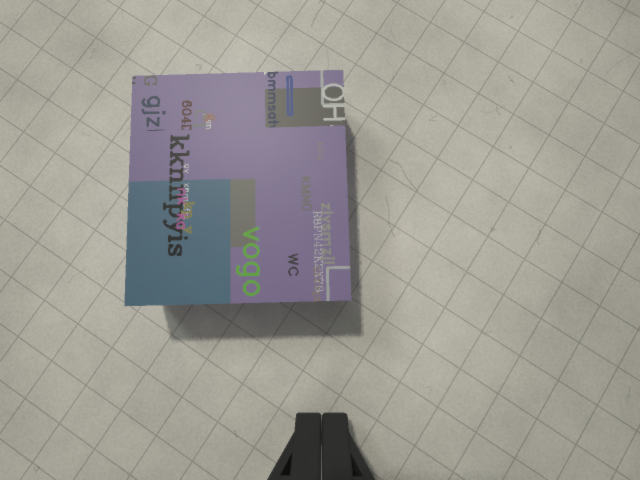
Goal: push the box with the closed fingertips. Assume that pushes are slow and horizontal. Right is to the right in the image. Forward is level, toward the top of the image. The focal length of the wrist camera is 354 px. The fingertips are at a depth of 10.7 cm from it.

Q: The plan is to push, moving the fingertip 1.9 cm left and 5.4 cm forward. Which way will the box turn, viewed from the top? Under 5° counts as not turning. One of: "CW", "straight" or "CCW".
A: straight
